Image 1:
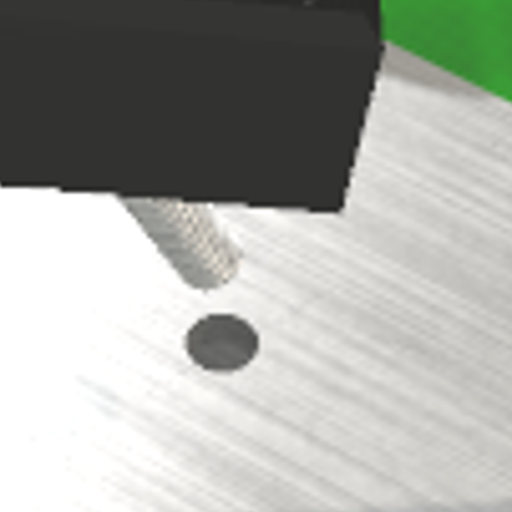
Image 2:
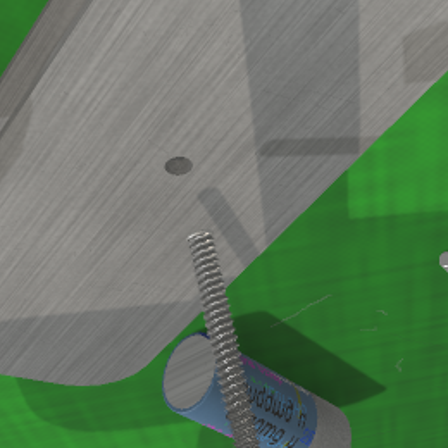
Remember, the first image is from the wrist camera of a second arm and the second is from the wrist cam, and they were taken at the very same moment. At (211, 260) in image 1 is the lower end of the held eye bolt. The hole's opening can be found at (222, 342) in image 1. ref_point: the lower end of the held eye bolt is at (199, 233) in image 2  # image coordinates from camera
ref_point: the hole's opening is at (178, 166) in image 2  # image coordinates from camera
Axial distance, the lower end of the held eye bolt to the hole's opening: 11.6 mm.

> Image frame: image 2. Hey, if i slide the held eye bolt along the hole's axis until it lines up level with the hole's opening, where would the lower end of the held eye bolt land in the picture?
(196, 167)

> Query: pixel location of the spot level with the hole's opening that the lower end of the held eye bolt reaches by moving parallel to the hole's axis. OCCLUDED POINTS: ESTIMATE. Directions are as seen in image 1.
(208, 380)

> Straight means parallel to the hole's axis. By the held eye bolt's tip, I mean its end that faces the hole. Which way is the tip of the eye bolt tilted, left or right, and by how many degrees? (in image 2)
Left, 11 degrees

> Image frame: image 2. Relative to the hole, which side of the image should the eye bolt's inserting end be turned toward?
Right

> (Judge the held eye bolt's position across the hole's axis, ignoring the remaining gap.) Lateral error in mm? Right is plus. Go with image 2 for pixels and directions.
2.8 mm

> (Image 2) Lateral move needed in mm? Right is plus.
-2.8 mm

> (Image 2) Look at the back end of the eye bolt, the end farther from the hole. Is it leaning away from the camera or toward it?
Away

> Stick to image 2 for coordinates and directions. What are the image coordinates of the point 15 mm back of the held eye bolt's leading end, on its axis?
(224, 347)

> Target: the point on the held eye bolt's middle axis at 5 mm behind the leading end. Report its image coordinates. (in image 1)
(181, 222)

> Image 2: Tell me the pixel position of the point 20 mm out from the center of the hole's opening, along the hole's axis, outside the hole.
(179, 288)

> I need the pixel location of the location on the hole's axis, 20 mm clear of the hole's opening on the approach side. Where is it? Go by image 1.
(228, 127)

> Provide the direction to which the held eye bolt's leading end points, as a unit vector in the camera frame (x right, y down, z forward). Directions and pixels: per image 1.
[0.30, 0.39, 0.87]

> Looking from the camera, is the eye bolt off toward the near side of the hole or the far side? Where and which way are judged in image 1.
Near side

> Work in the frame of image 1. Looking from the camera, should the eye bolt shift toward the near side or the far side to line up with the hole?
Far side
